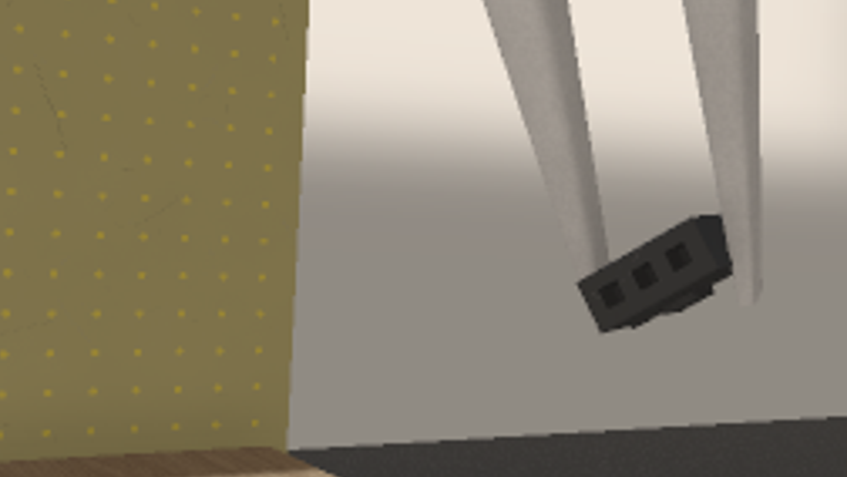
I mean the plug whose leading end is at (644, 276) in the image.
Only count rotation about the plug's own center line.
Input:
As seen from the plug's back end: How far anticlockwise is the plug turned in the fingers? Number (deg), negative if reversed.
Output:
-19
